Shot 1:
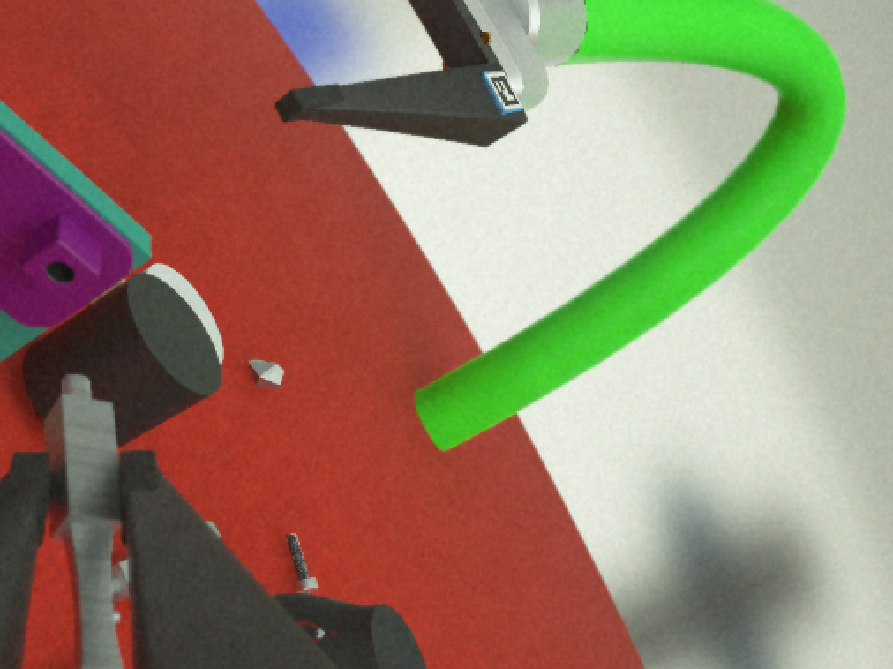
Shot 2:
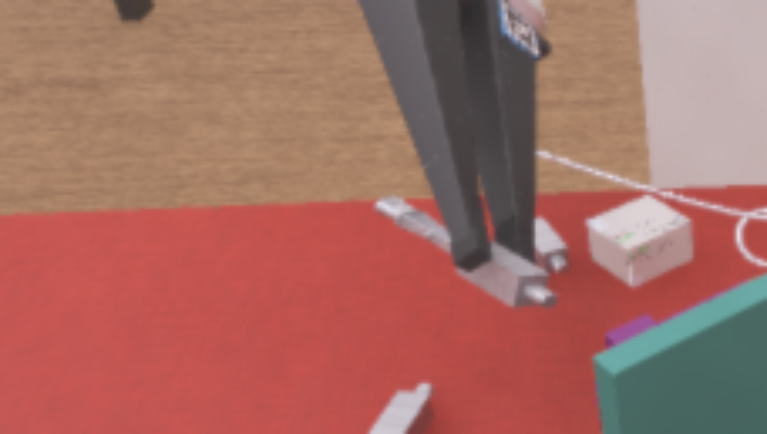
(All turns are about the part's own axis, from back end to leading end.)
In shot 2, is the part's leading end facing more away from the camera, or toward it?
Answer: Toward
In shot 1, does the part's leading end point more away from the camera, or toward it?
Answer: Away
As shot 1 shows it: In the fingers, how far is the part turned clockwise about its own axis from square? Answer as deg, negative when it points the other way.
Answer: 24
